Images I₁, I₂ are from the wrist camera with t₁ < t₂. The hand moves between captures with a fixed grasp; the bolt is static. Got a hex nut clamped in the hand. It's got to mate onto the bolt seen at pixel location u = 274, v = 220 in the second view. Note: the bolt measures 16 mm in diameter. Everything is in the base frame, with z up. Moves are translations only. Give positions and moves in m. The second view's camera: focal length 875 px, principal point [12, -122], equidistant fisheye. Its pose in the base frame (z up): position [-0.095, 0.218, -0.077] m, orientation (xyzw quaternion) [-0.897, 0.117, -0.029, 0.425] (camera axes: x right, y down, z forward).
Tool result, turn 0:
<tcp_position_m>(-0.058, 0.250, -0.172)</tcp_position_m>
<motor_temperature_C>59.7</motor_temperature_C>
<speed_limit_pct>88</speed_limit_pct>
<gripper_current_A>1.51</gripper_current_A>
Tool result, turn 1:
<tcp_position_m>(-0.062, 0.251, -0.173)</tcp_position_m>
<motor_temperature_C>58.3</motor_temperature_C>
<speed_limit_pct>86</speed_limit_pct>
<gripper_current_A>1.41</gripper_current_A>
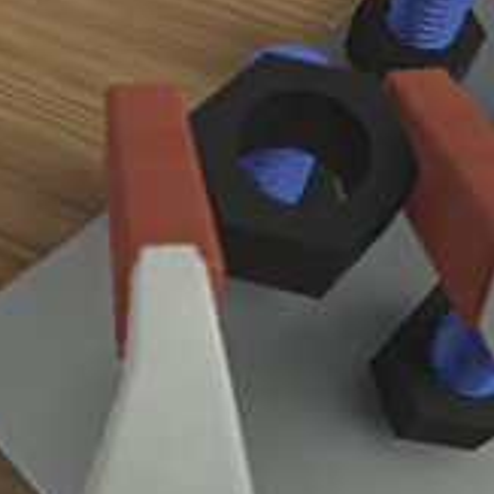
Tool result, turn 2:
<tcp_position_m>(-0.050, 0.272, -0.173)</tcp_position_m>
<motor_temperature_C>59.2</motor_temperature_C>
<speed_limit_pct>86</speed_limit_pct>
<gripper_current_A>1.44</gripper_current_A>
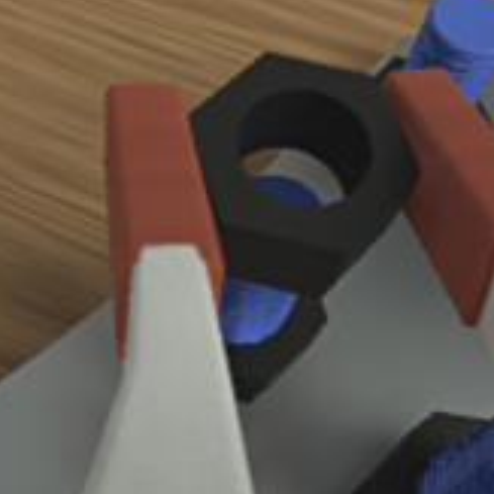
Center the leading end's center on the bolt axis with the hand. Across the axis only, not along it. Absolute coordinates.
(-0.050, 0.272, -0.173)

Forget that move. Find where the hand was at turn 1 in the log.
(-0.062, 0.251, -0.173)

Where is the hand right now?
(-0.050, 0.272, -0.173)
